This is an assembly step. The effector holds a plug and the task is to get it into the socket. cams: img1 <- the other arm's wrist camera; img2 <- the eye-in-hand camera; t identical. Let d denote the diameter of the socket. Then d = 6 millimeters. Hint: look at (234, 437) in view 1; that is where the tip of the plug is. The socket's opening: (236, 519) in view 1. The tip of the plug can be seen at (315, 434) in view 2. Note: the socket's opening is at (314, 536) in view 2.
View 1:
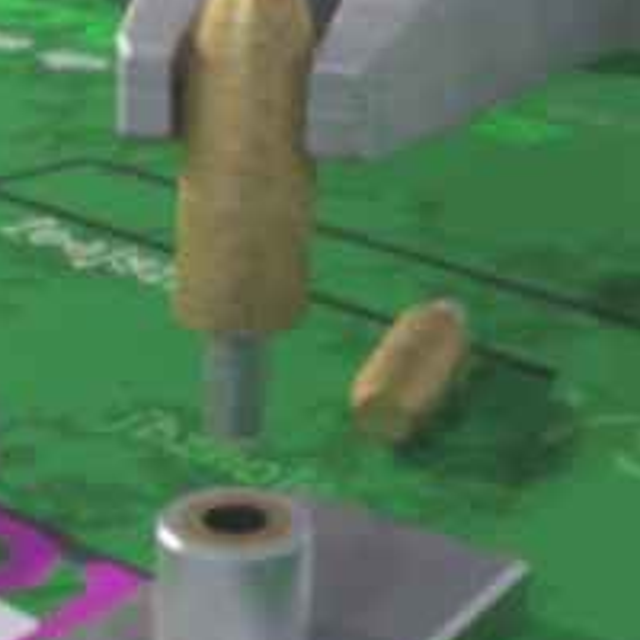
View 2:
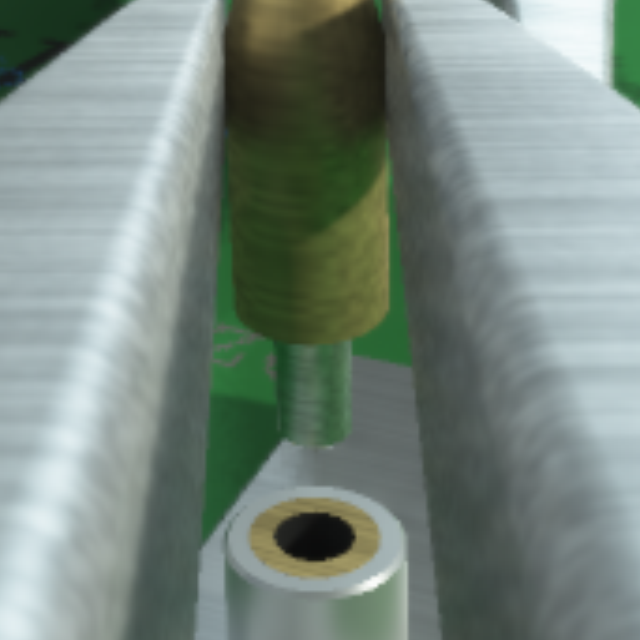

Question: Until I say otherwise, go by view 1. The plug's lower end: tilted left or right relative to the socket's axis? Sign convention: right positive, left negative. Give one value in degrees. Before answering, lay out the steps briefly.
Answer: Lower end at (234, 437)
30 mm back along its center line: (253, 92)
If it were straight, that would be at (247, 95)
The difference has a component of 5.4 px right
At about 12.61 px/mm, that's 5.4 / 12.61 = 0.4 mm
Its rear end leans asin(0.4 / 30) = 1° that way, so its lower end points left
So: -1
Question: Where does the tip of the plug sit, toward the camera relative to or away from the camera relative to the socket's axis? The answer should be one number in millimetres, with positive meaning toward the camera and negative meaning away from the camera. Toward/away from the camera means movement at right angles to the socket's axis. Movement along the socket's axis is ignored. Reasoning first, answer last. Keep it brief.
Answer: View 1: lower end at (234, 437), socket at (236, 519)
View 2: lower end at (315, 434), socket at (314, 536)
Let g be the gap along the axis, d the offset away from view 1's camera, and s the offset to the right in view 1
s ≈ -0.4 mm
In view 1 it looks 6.9 mm out along the axis: 0.89 g + 0.46 d = 6.9
In view 2 it looks 7.0 mm out along the axis: 0.82 g - 0.56 d - 0.12 s = 7.0
Solving: g = 8.1 mm, d = -0.6 mm
So: 0.6
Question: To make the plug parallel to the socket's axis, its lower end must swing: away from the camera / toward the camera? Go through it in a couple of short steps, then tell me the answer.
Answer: If it were straight, the plug would be seen about 65° from end-on
It's seen about 68° from end-on
Its rear end leans 68 - 65 = 3° away from the camera, so its lower end points toward the camera
So: away
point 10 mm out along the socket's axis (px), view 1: (240, 415)
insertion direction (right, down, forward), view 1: [-0.09, 0.94, 0.32]
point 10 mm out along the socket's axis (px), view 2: (311, 416)
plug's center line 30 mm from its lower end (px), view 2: (304, 56)
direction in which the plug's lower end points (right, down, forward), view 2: [0.05, 0.95, 0.32]
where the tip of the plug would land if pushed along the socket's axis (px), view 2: (317, 531)
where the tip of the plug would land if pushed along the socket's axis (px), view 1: (231, 522)
